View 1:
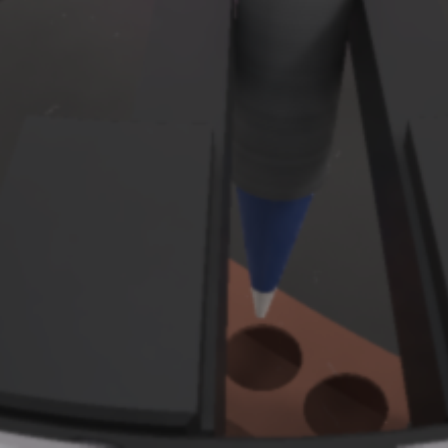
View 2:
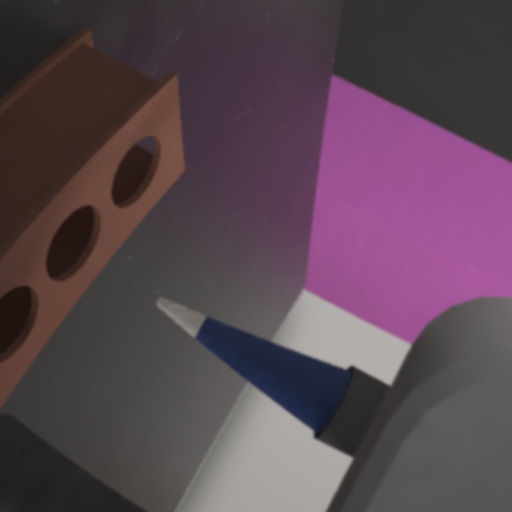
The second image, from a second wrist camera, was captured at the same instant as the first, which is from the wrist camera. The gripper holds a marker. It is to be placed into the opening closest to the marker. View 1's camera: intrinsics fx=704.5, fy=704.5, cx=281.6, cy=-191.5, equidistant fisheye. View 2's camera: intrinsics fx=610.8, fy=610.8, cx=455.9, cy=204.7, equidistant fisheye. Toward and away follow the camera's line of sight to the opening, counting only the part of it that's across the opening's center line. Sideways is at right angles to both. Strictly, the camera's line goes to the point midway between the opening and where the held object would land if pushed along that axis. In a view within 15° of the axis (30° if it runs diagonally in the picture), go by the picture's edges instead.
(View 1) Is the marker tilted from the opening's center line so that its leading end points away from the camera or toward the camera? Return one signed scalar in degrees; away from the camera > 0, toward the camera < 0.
-11
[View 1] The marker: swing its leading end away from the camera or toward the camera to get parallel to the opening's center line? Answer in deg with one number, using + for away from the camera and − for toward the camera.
+11
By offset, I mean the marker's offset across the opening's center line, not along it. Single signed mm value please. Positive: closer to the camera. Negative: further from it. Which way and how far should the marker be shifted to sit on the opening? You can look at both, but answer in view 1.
-0.9
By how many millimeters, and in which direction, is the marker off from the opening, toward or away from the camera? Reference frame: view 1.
0.9 mm toward the camera
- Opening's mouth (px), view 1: (261, 356)
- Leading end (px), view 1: (260, 315)
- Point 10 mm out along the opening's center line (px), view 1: (261, 341)
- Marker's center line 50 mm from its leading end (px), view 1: (279, 145)
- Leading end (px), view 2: (158, 300)
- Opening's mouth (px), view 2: (74, 243)
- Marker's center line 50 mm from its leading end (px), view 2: (354, 412)
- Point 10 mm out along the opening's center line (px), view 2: (105, 264)
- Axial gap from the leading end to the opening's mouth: 26.2 mm
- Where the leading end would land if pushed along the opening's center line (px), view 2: (72, 244)
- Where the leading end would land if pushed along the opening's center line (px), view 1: (261, 360)
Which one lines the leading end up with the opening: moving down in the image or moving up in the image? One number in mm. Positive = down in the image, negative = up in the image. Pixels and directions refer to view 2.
-0.4
